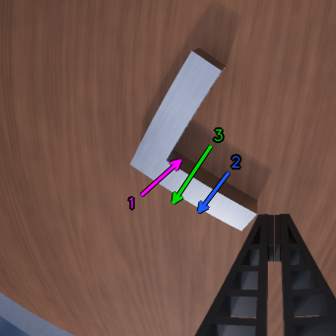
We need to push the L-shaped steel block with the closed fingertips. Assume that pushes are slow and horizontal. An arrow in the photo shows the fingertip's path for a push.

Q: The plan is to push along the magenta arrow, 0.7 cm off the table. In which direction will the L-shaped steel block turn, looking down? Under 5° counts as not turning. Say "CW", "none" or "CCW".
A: none
